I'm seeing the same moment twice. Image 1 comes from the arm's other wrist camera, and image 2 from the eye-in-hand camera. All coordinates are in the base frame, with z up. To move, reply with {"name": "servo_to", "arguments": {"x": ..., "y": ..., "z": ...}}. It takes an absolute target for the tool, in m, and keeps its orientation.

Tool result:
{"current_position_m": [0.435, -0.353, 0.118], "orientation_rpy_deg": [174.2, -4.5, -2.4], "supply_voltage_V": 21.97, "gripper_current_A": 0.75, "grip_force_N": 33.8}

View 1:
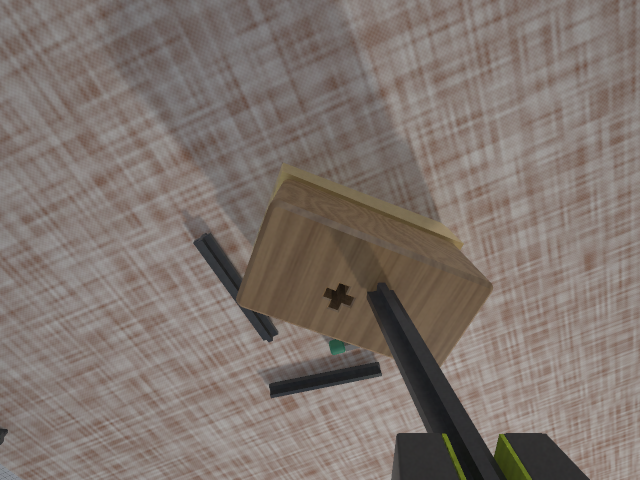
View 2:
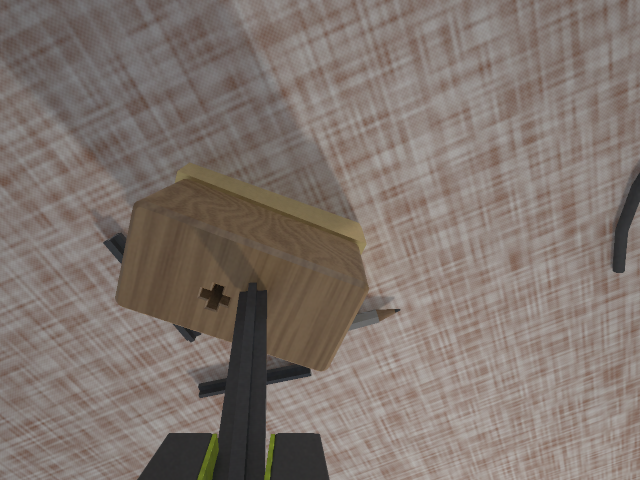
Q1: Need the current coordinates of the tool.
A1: [0.435, -0.353, 0.118]
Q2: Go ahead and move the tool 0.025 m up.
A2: {"name": "servo_to", "arguments": {"x": 0.435, "y": -0.353, "z": 0.143}}
